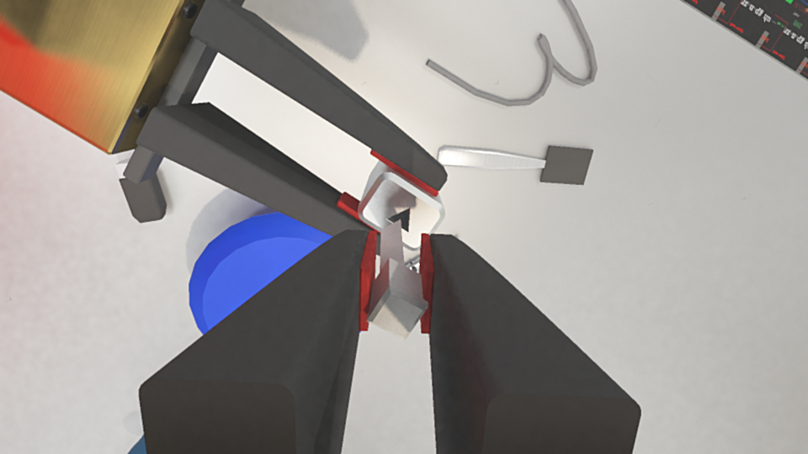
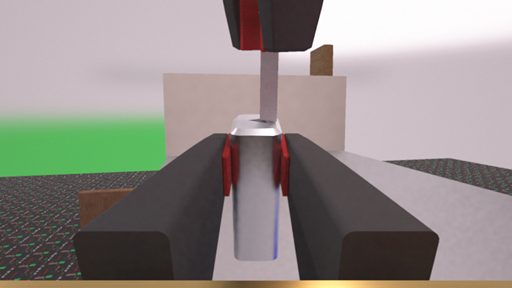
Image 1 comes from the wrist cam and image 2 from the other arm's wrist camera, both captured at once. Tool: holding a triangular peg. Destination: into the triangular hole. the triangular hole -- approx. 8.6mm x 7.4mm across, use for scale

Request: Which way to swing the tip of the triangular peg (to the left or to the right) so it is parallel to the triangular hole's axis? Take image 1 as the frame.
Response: right
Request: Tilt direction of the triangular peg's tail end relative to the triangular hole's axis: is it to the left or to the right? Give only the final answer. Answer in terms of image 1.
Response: right
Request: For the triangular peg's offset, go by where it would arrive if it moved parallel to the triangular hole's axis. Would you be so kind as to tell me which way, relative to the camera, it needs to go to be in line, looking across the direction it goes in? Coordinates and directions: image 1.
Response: Toward the camera
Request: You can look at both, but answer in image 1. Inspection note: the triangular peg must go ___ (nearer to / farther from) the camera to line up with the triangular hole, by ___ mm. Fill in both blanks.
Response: Nearer to, 3.3 mm
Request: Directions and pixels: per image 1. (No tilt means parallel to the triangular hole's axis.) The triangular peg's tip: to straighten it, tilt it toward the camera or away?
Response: Away, by 1.6°.
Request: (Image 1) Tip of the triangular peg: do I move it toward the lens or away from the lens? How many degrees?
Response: Away from the lens, 1.6°
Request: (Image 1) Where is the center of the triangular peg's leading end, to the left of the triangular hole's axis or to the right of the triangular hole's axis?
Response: left
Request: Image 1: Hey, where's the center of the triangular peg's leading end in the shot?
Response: (394, 229)
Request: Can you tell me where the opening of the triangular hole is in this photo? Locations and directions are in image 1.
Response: (401, 219)
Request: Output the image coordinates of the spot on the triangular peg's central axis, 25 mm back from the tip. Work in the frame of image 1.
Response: (395, 259)
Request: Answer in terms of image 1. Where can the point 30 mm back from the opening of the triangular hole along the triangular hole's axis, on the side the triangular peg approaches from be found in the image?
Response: (401, 251)
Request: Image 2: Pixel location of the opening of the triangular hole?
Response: (259, 120)
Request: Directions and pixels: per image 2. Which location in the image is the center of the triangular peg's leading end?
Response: (270, 119)
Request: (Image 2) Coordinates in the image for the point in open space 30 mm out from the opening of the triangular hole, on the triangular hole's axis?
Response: (260, 40)
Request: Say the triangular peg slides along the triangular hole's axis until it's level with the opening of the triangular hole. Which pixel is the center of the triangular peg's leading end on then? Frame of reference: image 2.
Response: (270, 120)
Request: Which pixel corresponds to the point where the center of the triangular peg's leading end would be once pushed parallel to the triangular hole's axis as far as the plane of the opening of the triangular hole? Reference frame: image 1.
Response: (394, 229)
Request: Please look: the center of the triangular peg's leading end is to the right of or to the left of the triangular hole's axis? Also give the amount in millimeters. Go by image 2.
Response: 4.1 mm right
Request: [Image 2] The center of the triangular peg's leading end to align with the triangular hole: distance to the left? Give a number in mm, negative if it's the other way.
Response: +4.1
